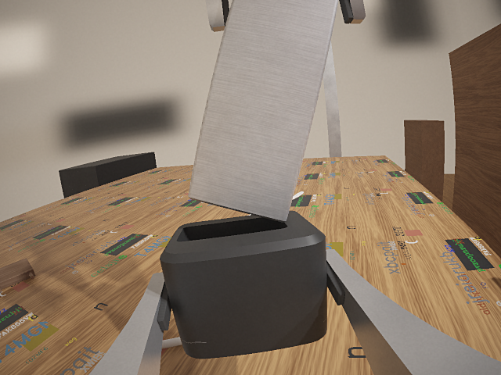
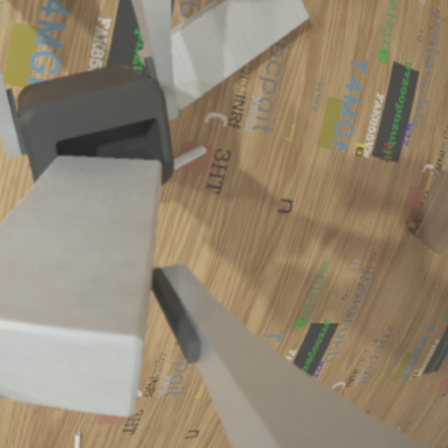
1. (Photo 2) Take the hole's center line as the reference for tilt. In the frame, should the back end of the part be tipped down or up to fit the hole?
down
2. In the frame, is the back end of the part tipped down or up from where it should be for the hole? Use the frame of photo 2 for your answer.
up
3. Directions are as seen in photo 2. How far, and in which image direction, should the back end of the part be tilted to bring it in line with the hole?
20.1° to the right
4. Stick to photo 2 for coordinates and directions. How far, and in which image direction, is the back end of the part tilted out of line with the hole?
20.1° to the left
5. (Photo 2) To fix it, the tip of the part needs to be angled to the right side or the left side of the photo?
It needs to be angled to the left side.
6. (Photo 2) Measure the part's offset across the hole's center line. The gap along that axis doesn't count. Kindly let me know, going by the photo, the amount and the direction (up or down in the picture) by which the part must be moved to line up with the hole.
Up, 8.1 mm
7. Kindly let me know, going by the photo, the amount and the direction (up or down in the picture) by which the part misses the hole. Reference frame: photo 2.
Down, 8.1 mm
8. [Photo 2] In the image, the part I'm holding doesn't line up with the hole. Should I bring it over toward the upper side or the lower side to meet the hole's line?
upper
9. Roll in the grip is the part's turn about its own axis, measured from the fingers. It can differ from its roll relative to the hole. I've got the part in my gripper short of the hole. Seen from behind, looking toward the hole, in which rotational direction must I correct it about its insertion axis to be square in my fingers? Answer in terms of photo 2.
Counter-clockwise
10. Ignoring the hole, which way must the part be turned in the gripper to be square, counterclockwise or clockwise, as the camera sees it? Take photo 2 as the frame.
It must be turned counterclockwise in the gripper.
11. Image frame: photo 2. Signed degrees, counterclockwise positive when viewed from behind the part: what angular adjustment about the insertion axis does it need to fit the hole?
+10.9
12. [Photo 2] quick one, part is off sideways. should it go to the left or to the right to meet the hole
to the right
